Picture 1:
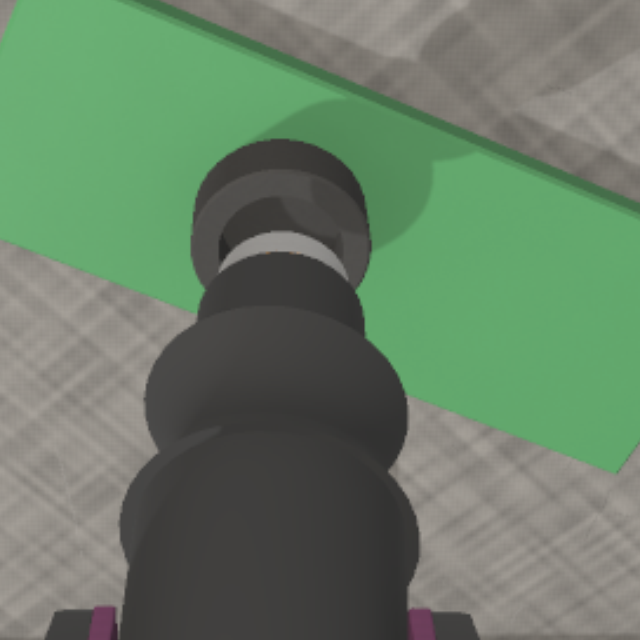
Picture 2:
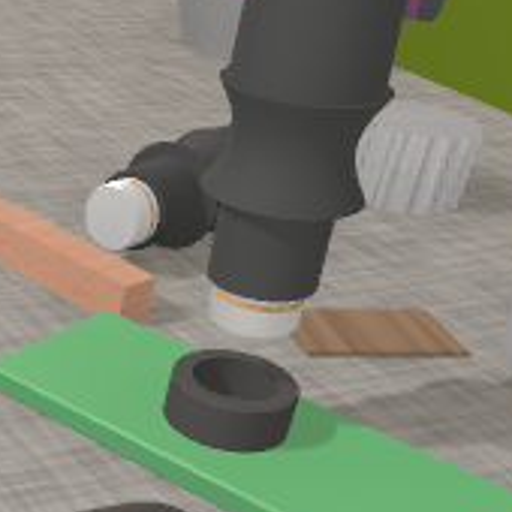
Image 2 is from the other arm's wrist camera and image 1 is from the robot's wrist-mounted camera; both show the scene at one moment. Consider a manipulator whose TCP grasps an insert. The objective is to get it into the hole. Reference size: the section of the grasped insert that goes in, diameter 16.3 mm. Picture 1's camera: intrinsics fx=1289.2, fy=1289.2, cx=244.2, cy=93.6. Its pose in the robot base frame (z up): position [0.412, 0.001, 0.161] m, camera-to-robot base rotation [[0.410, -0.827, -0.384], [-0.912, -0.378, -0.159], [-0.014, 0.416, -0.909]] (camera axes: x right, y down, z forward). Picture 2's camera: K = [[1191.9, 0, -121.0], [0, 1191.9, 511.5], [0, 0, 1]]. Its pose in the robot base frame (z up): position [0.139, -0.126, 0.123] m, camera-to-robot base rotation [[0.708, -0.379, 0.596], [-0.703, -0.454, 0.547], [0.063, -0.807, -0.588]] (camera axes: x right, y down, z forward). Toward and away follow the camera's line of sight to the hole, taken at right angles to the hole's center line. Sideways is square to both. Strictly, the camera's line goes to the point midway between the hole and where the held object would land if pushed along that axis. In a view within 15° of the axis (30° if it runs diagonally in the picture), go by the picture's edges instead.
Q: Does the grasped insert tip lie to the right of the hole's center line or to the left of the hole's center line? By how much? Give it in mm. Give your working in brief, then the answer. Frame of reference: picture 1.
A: Leading end at (282, 285), hole at (280, 250)
Gap along the axis ≈ 11.6 mm
Pushed straight in, it lands at (281, 237)
Its miss has a component of 0.9 px to the right
Scale that way ≈ 7.59 px/mm
Offset = 0.9 / 7.59 = 0.1 mm
Answer: Right, 0.1 mm

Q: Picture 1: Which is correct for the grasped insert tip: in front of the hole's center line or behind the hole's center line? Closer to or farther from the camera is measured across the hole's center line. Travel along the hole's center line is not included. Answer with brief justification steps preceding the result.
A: Picture 1: leading end at (282, 285), hole at (280, 250)
Picture 2: leading end at (252, 319), hole at (236, 378)
Let g be the gap along the axis, d the offset away from picture 1's camera, and s the offset to the right in picture 1
s ≈ 0.1 mm
In picture 1 it looks 4.3 mm out along the axis: 0.52 g + 0.85 d = 4.3
In picture 2 it looks 11.3 mm out along the axis: 0.89 g - 0.46 d + 0.01 s = 11.3
Solving: g = 11.6 mm, d = -2.1 mm
Answer: In front
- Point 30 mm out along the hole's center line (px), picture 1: (284, 393)
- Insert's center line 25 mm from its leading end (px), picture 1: (275, 416)
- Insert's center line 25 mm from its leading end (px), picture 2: (282, 188)
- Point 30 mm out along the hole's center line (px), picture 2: (277, 229)
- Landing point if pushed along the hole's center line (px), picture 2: (237, 373)

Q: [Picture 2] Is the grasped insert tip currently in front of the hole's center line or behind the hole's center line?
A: Behind

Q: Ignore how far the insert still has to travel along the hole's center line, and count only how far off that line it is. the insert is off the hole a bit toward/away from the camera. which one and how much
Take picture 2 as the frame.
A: away, 2.1 mm
